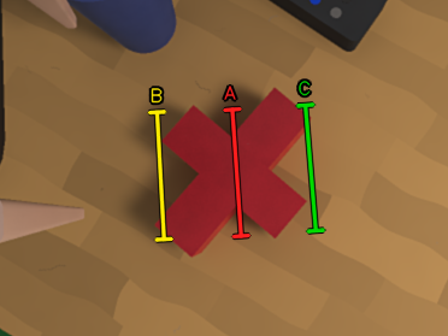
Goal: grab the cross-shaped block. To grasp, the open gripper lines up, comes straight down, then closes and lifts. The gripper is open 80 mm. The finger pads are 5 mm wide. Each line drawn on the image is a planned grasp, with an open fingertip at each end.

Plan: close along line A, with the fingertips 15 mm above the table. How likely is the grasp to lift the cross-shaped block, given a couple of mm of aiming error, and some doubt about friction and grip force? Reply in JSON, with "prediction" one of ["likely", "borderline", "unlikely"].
{"prediction": "likely"}
